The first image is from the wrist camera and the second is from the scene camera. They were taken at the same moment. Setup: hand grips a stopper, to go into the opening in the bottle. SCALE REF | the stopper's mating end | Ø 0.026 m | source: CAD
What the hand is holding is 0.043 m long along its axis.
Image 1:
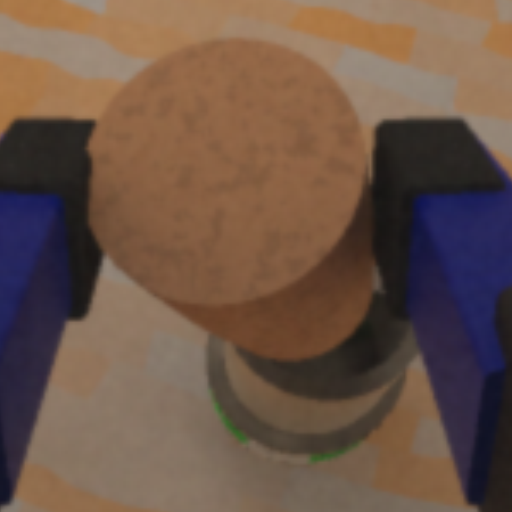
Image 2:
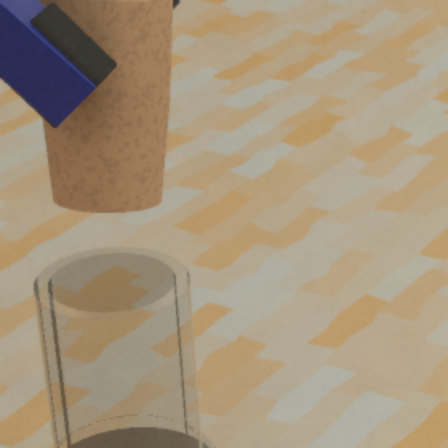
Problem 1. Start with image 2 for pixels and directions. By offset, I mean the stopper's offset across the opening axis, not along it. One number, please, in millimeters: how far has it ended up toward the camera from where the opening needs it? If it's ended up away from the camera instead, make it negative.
-7 mm
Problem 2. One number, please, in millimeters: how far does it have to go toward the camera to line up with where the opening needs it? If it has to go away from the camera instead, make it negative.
+7 mm
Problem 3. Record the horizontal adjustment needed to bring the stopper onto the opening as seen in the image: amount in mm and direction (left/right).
1 mm left
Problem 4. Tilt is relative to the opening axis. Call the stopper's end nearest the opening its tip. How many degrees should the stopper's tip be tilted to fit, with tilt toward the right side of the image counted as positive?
4.2°
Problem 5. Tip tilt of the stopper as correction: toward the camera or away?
As correction, the tip should be tilted 11.2° away from the camera.
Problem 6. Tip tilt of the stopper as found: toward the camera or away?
As found, the tip is tilted 11.2° toward the camera.
